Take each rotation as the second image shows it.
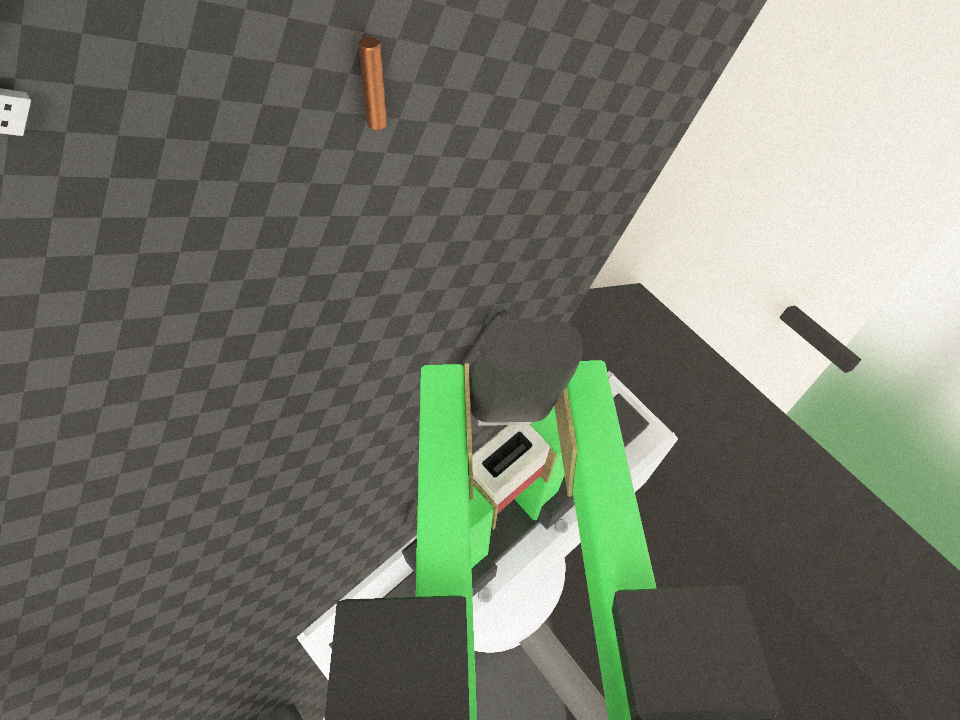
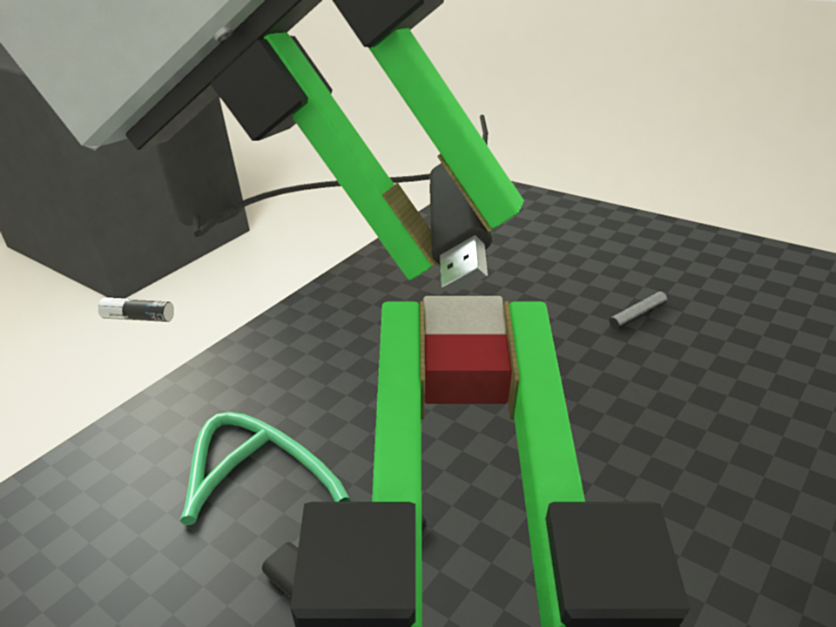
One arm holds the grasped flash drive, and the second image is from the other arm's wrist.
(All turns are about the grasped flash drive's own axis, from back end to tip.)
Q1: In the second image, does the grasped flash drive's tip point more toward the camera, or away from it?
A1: toward
